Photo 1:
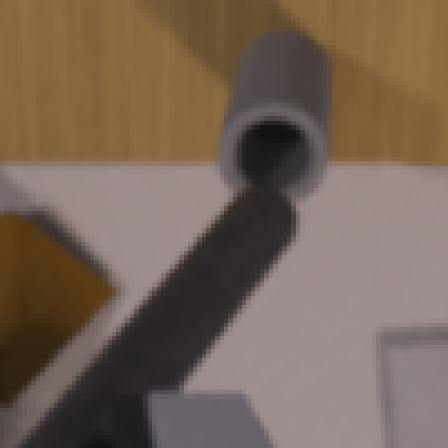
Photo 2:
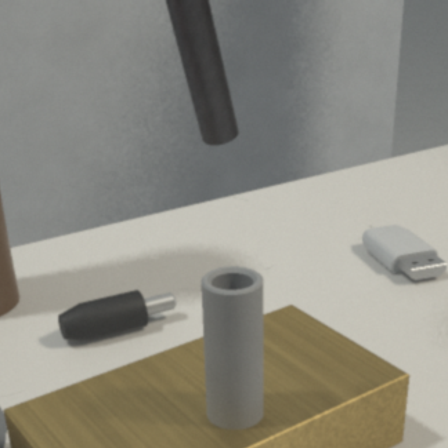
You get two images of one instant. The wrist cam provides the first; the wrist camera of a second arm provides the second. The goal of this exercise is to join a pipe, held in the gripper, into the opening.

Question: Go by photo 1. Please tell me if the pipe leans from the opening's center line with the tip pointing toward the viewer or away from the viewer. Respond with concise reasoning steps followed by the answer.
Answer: Tip at (263, 219)
30 mm back along its center line: (136, 375)
If it were straight, that would be at (243, 359)
The difference has a component of 38.0 px away from the viewer
At about 11.43 px/mm, that's 38.0 / 11.43 = 3.3 mm
Its back end leans asin(3.3 / 30) = 6° that way, so its tip points toward the viewer
So: Toward
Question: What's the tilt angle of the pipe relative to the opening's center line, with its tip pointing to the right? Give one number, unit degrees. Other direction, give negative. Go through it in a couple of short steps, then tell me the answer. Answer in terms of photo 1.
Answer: Tip at (263, 219)
30 mm back along its center line: (136, 375)
If it were straight, that would be at (243, 359)
The difference has a component of 105.1 px to the left
At about 12.84 px/mm, that's 105.1 / 12.84 = 8.2 mm
Its back end leans asin(8.2 / 30) = 16° that way, so its tip points to the right
So: +16
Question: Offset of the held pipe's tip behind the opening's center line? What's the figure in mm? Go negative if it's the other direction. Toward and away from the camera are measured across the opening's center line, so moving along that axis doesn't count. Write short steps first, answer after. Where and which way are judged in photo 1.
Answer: Photo 1: tip at (263, 219), opening at (272, 157)
Photo 2: tip at (220, 135), opening at (232, 278)
Let g be the gap along the axis, d the offset away from photo 1's camera, and s the offset to the right in photo 1
s ≈ 0.0 mm
In photo 1 it looks 5.8 mm out along the axis: 0.32 g + 0.95 d = 5.8
In photo 2 it looks 26.7 mm out along the axis: 0.9 g - 0.39 d + 0.21 s = 26.7
Solving: g = 28.2 mm, d = -3.4 mm
So: -3.4
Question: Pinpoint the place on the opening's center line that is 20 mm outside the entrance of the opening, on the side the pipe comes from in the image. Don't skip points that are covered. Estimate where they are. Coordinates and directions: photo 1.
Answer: (263, 220)
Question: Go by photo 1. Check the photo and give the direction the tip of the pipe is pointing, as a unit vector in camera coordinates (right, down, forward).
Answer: [0.45, -0.53, 0.72]
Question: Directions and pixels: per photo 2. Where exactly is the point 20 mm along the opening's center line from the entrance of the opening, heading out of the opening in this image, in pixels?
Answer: (230, 183)
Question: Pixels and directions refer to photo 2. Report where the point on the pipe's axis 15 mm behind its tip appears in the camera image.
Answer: (201, 59)
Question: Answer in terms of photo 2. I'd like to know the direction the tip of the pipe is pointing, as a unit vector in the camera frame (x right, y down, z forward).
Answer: [0.20, 0.71, 0.68]
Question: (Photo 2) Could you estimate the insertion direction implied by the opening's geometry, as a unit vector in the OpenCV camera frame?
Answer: [0.02, 0.87, 0.50]
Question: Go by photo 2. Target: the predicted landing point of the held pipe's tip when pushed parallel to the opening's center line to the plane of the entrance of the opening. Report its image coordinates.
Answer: (224, 272)
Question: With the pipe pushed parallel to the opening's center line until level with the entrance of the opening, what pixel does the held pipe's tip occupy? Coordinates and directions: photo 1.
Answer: (276, 128)
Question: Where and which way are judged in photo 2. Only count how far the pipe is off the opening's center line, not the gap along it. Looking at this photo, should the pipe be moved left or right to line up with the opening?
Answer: It should be moved right.
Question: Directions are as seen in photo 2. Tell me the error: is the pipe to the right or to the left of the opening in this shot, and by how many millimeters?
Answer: To the left, 1.6 millimeters
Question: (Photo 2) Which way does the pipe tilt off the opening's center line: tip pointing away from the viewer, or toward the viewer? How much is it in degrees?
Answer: 13° away
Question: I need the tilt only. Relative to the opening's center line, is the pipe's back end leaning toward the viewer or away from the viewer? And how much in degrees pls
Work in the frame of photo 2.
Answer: 13° toward
